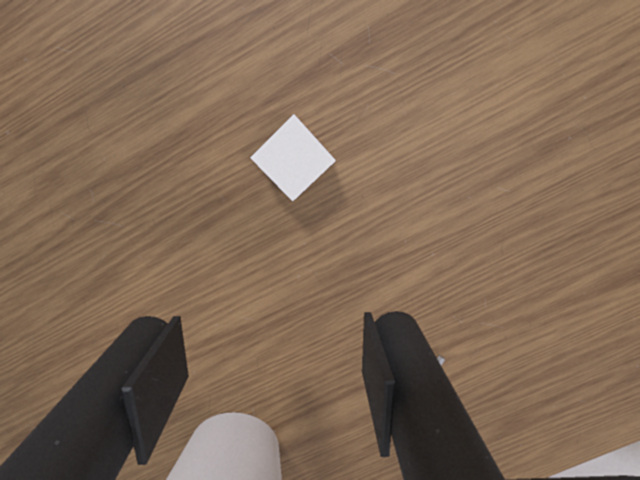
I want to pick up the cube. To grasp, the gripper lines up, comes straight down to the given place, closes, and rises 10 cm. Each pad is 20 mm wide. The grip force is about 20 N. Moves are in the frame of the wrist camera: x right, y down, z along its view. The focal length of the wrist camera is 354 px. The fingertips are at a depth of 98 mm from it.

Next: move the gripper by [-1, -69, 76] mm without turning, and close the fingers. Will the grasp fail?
No

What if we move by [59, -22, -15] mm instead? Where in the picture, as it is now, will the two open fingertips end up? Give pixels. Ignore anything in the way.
[413, 270] and [617, 267]
